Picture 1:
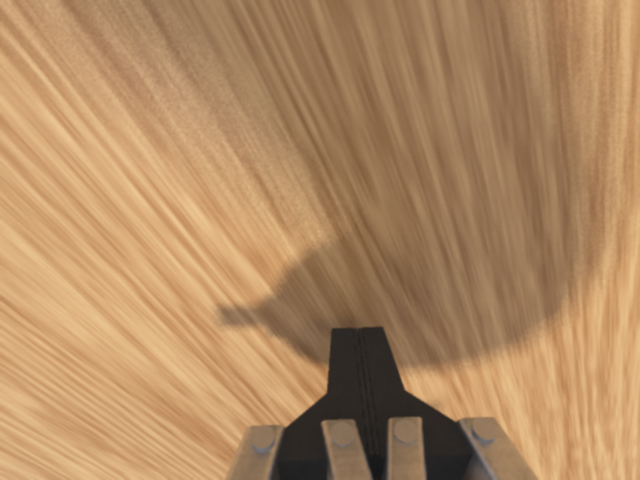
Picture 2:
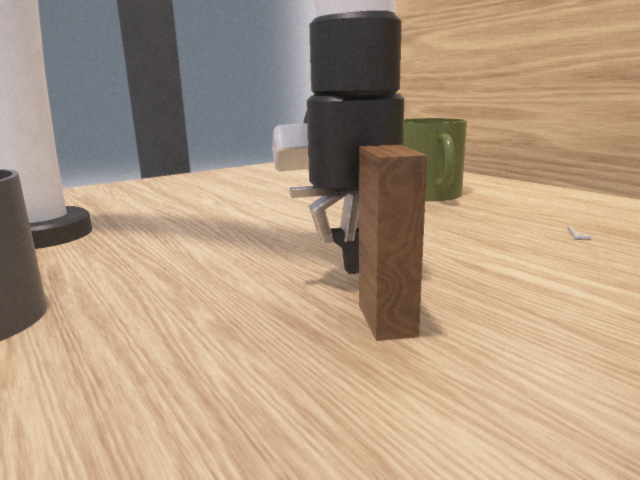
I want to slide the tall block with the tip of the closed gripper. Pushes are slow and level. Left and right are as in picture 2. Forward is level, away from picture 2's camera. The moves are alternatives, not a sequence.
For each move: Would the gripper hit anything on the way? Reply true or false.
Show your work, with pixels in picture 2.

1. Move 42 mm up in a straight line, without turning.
Path of the gripper's tip: [355, 270] to [355, 214]
Height above the table: 7 mm to 49 mm
Nothing is in the way.
Answer: false

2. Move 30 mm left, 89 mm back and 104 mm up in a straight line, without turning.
Path of the gripper's tip: [355, 270] to [305, 137]
Height above the table: 7 mm to 111 mm
After 31 mm, the body of the gripper hits the tall block at [359, 153].
Answer: true

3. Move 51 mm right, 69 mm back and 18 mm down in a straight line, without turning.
Path of the gripper's tip: [355, 270] to [448, 339]
Height above the table: 7 mm to -11 mm
After 22 mm, the body of the gripper hits the tall block at [375, 200].
Answer: true

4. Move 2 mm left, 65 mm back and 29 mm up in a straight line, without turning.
Path of the gripper's tip: [355, 270] to [360, 265]
Height above the table: 7 mm to 36 mm
After 21 mm, the body of the gripper hits the tall block at [359, 179].
Answer: true
